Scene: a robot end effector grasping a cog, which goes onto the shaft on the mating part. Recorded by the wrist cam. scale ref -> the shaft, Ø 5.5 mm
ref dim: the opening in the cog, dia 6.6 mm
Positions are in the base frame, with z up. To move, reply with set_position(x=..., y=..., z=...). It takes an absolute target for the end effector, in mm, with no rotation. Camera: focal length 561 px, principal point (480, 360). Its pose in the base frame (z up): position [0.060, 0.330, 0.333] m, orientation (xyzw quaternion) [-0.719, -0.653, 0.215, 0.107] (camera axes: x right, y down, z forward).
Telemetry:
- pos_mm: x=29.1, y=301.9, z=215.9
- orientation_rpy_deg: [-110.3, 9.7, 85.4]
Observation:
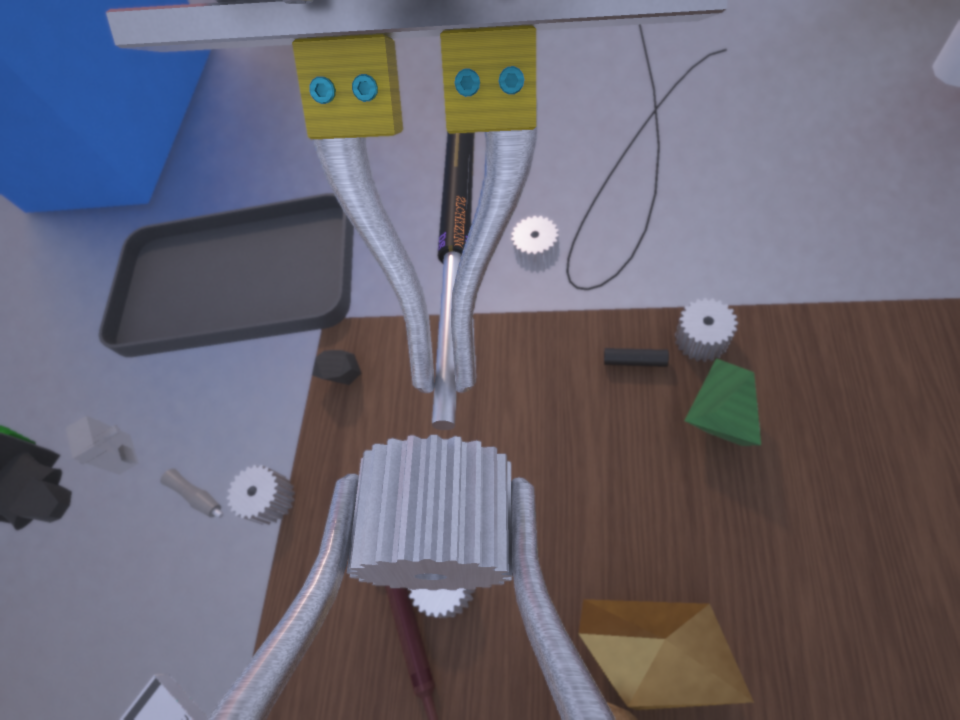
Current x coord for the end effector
29.1 mm
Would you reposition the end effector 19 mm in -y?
set_position(x=29.1, y=282.9, z=215.9)
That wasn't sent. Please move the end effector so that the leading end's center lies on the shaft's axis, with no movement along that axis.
set_position(x=29.5, y=301.8, z=211.8)
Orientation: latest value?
[-110.3, 9.7, 85.4]
